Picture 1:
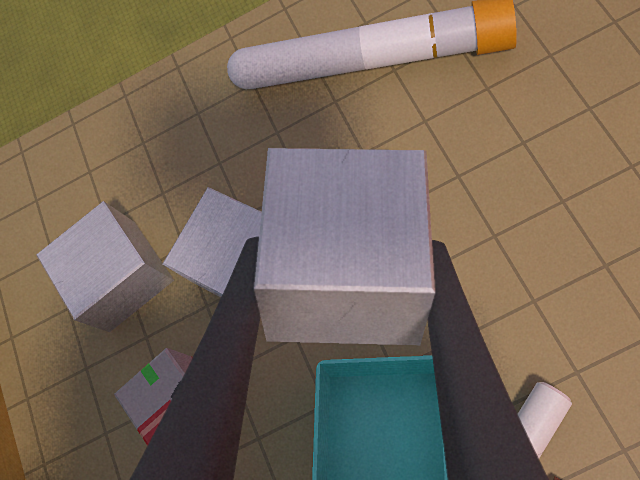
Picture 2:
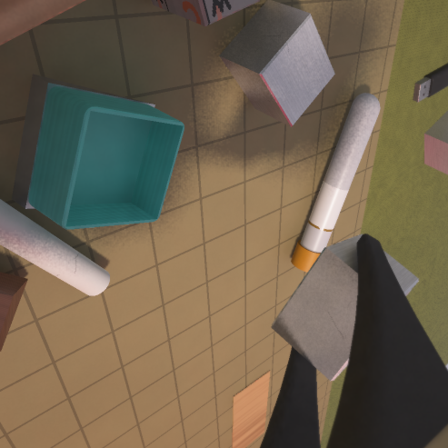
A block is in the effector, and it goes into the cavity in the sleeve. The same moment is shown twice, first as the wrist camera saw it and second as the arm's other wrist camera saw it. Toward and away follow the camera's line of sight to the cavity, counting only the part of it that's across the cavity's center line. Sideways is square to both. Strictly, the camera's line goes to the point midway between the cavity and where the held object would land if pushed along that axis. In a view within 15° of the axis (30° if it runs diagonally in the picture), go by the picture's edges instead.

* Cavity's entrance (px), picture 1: x=378, y=421
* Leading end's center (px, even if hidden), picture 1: x=344, y=276
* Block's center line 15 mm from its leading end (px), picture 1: x=345, y=240
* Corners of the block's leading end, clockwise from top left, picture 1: x=280, y=217, x=411, y=220, x=416, y=343, x=270, y=339
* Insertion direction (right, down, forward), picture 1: [0.22, 0.47, 0.85]
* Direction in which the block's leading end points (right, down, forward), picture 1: [0.02, 0.52, 0.85]
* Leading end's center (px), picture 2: x=318, y=276
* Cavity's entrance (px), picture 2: x=128, y=172
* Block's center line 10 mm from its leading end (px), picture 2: x=342, y=297
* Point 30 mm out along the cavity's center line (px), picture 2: x=194, y=212
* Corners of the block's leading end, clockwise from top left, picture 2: x=324, y=247, x=359, y=234, x=313, y=299, x=271, y=324
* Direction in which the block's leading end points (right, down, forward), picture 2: [-0.75, -0.63, 0.19]
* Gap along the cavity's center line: 71 mm
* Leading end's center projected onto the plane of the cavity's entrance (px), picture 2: x=158, y=182
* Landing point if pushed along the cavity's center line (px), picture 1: x=389, y=374

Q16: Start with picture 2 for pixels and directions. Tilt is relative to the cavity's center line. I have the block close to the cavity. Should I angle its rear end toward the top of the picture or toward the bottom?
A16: Top

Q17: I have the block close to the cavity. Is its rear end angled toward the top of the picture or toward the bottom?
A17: Bottom

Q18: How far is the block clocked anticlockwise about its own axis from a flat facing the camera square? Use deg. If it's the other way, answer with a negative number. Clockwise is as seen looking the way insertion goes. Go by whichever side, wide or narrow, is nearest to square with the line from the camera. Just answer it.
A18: +25

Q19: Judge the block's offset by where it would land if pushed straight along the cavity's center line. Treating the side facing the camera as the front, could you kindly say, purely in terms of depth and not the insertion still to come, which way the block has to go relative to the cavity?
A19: Toward the front

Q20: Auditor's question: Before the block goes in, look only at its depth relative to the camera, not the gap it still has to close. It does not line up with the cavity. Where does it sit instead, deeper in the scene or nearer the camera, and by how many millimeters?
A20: Deeper in the scene, 15 mm

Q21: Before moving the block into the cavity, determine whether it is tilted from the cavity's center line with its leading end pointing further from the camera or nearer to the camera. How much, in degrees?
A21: 7 deg nearer

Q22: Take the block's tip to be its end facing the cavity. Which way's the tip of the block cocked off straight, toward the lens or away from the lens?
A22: Toward

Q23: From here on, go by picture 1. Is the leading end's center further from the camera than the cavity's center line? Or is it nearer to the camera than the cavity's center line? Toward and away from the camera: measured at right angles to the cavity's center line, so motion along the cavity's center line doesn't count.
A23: Further

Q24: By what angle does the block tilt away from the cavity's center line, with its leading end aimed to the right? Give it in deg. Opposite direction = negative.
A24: -12

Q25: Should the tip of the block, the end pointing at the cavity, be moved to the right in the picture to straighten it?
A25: Yes
